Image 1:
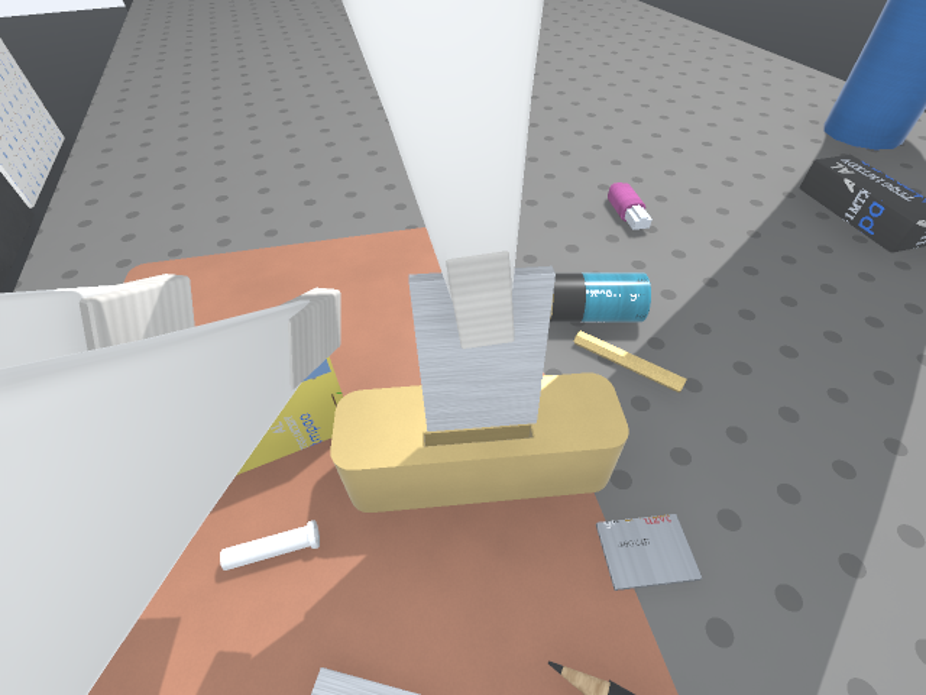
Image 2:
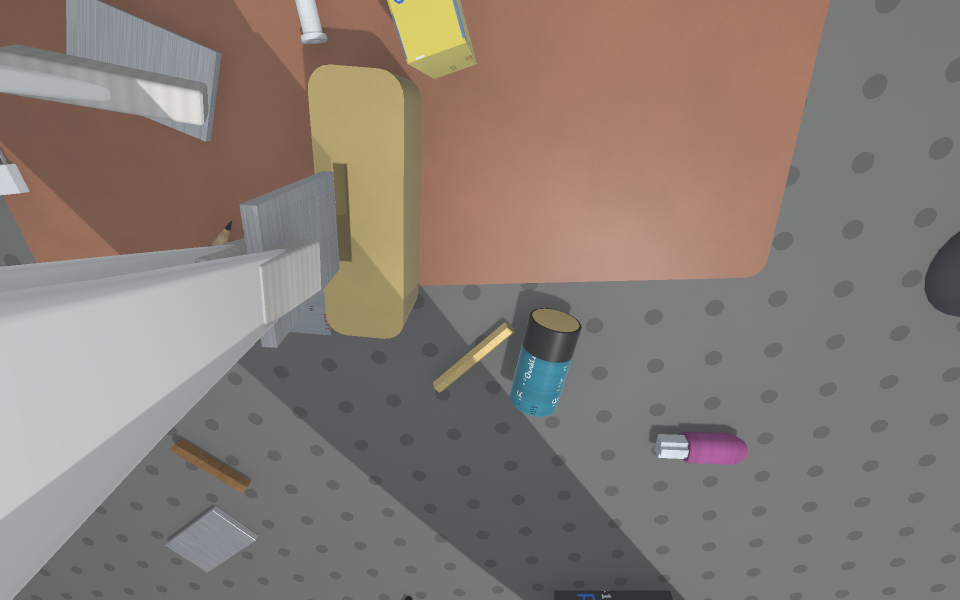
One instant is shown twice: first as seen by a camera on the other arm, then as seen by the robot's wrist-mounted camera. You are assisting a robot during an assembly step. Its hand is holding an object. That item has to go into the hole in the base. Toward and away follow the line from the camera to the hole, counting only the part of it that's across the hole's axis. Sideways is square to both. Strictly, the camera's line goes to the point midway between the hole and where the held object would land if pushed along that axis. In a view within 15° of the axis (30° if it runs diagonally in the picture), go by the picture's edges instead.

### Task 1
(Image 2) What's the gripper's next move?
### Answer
Tilt the object's back end 3.0 degrees up in the image and 4.2 degrees farther from the camera, pivoting on its tip. Move the object 1 mm closer to the camera. Then slide it straight in.
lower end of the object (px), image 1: (481, 423)
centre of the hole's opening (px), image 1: (478, 434)
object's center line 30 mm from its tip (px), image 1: (481, 360)
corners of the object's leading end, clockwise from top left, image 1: (427, 423), (534, 414), (536, 423), (427, 432)
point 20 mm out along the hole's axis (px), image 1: (478, 402)
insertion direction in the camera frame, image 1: [0.01, 0.67, 0.74]
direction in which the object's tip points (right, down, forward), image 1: [0.01, 0.73, 0.68]
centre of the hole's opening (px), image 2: (342, 215)
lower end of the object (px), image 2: (331, 222)
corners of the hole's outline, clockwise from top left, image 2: (332, 163), (346, 164), (351, 262), (338, 260)
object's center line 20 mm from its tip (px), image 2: (314, 236)
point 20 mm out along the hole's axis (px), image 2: (321, 227)
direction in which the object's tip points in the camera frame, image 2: [-0.03, -0.41, 0.91]
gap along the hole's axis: 9 mm
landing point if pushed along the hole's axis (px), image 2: (339, 217)
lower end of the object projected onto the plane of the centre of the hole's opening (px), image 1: (481, 437)
